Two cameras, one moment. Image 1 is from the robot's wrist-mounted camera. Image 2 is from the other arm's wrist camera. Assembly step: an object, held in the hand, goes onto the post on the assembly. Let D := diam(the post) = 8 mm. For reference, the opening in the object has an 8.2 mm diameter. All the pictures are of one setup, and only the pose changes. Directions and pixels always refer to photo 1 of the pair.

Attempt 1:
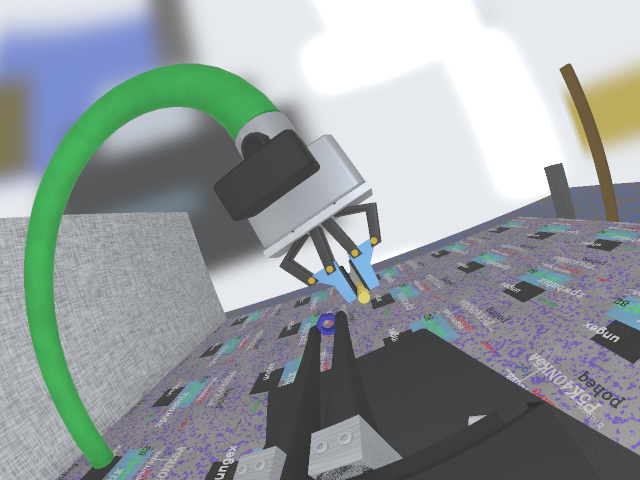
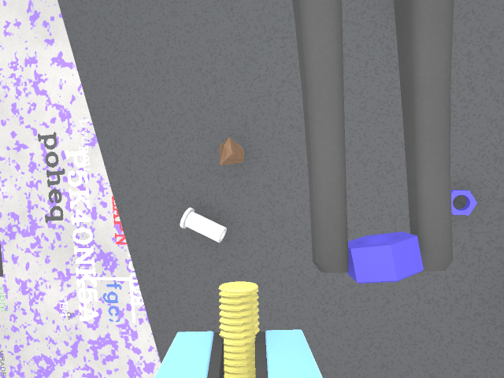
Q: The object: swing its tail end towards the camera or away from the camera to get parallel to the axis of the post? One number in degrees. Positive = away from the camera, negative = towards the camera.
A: 7

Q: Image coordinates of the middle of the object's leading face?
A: (327, 322)

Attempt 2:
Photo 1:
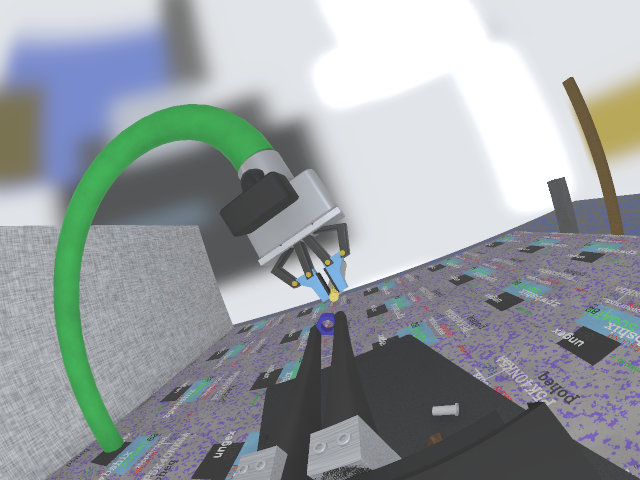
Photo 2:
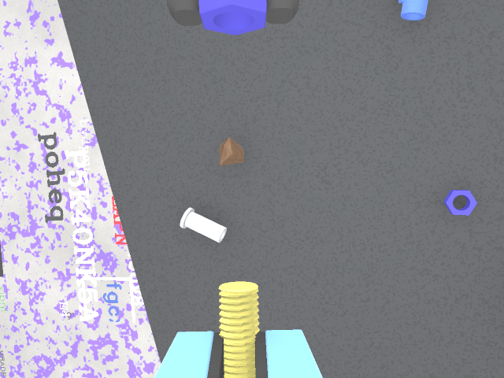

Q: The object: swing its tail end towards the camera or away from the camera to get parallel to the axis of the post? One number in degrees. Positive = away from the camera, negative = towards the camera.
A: 0

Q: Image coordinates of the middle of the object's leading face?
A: (328, 321)

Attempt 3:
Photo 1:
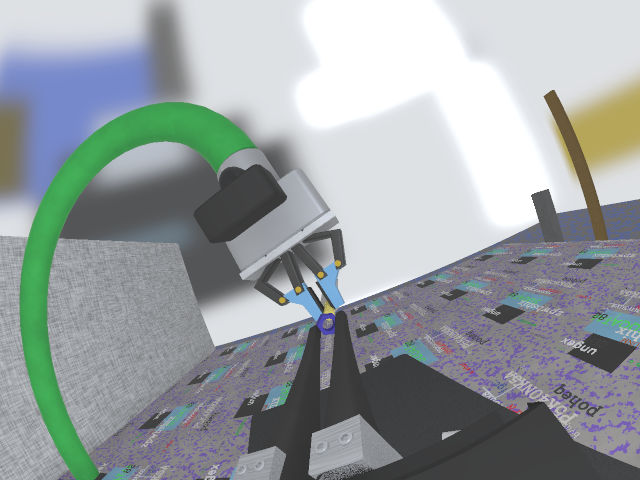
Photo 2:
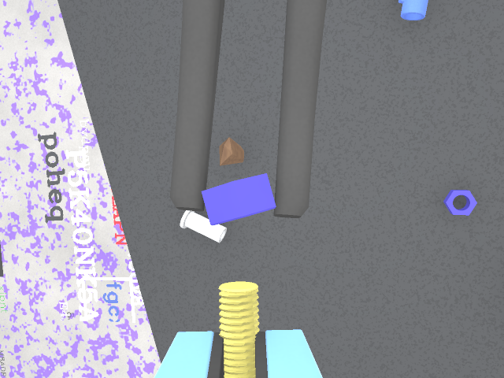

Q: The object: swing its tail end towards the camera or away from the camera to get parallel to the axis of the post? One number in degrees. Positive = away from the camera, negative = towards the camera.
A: 8

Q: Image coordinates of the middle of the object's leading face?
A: (326, 322)
